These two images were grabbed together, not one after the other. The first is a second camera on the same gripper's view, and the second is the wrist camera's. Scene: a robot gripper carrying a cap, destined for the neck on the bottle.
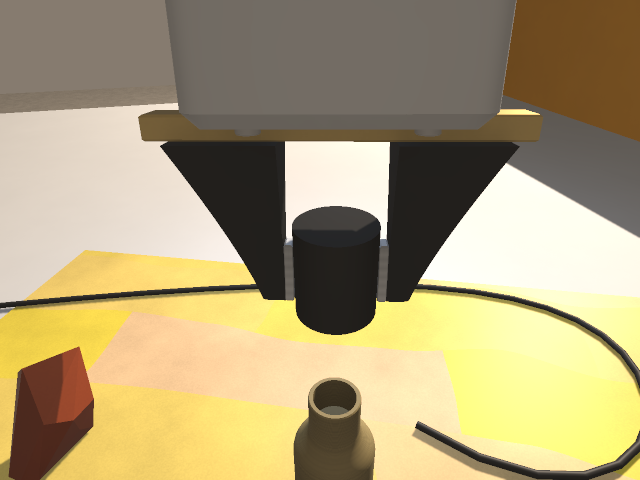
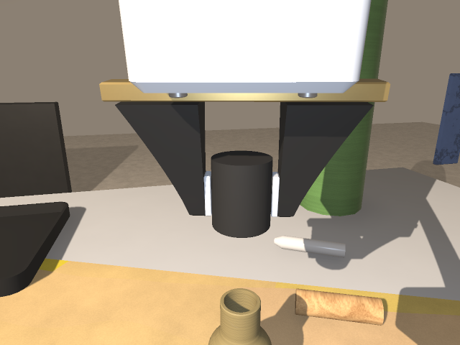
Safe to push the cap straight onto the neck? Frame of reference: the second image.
Yes. It's lined up and straight, so push it straight on.
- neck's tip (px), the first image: (334, 396)
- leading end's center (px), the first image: (335, 308)
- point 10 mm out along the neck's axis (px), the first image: (334, 374)
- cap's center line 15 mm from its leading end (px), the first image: (335, 263)
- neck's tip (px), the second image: (240, 300)
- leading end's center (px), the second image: (241, 224)
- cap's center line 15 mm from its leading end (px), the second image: (241, 187)
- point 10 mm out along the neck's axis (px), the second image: (240, 280)
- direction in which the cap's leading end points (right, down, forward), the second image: [0.00, 0.96, 0.29]
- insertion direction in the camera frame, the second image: [0.00, 0.96, 0.29]
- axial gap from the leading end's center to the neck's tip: 35.2 mm
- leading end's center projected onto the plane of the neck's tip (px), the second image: (240, 301)
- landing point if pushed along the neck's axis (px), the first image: (334, 396)
